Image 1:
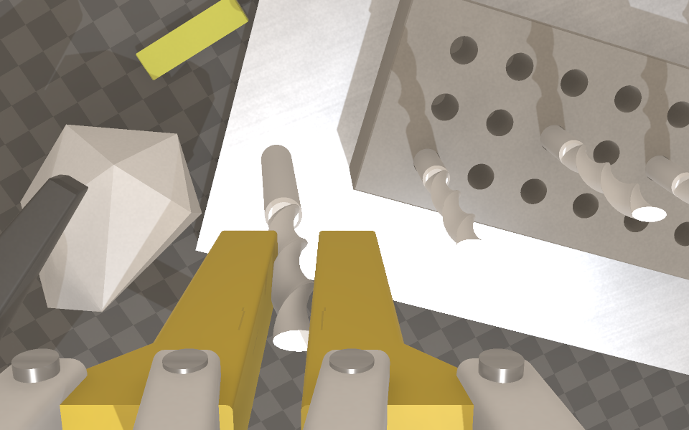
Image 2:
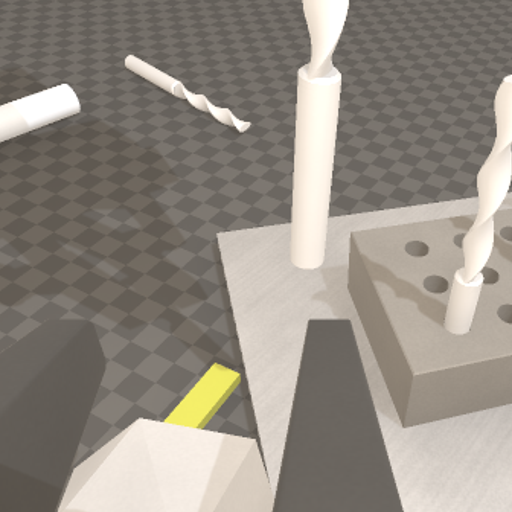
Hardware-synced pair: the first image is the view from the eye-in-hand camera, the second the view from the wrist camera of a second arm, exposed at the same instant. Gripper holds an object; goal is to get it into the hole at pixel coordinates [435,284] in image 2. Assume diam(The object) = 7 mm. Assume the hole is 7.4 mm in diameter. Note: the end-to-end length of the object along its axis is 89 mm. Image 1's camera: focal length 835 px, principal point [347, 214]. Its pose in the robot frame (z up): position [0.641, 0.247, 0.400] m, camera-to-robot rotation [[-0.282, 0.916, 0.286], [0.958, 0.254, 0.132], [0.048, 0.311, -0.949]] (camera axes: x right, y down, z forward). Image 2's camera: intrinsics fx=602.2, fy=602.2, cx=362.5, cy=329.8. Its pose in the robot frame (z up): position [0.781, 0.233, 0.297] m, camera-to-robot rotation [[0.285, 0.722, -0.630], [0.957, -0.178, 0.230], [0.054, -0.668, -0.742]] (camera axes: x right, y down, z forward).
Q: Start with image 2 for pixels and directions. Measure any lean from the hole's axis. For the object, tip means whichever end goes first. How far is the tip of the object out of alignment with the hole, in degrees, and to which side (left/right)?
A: 4 degrees, left

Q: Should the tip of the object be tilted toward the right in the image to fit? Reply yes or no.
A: yes

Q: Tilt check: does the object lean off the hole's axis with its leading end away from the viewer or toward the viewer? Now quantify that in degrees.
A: toward, 1 deg

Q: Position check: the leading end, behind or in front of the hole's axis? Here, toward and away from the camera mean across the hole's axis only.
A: in front
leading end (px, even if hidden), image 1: [276, 158]
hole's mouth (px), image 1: [445, 107]
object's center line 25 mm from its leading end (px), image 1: [280, 191]
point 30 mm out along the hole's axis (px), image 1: [465, 131]
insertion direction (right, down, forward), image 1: [-0.05, -0.31, 0.95]
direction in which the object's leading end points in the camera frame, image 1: [-0.11, -0.33, 0.94]
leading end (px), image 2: [306, 260]
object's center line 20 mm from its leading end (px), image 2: [312, 177]
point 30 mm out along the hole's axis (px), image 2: [453, 195]
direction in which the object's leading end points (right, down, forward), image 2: [-0.12, 0.68, 0.73]
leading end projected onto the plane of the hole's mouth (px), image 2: [308, 358]
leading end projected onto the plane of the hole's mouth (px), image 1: [280, 128]

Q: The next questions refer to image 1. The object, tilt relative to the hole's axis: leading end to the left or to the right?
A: left

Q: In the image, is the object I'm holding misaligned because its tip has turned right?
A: No
